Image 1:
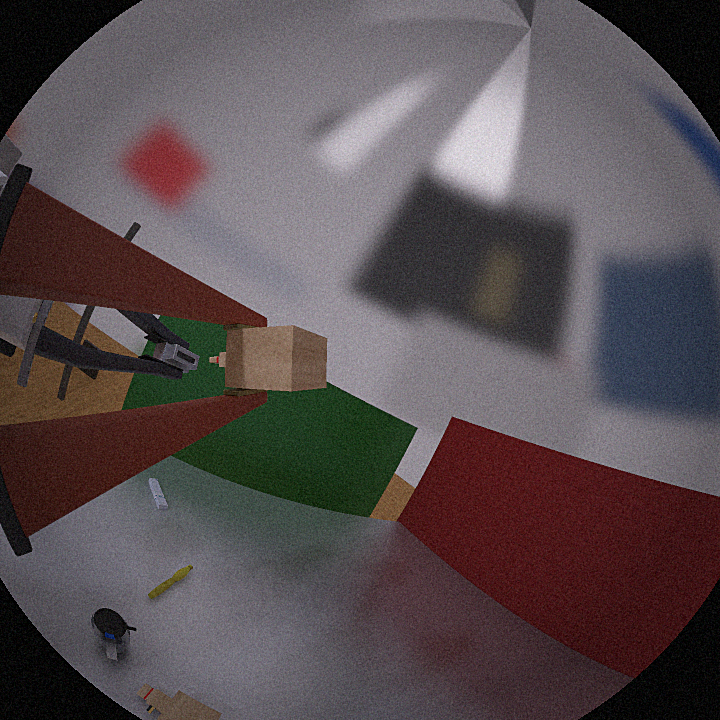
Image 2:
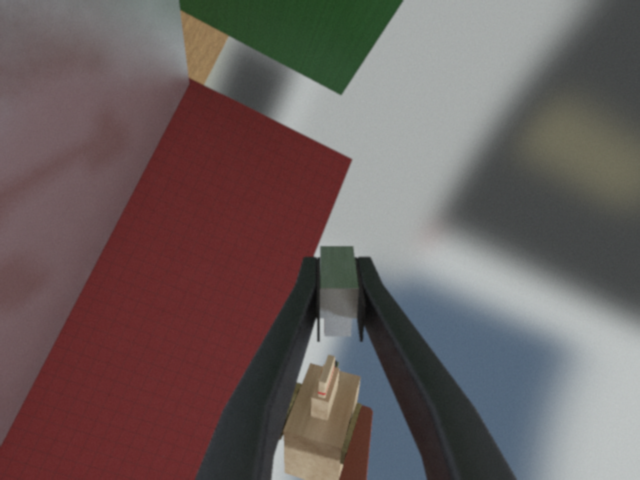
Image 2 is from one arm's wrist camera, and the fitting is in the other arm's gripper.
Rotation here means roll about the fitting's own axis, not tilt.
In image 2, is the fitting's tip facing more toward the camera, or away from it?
Toward
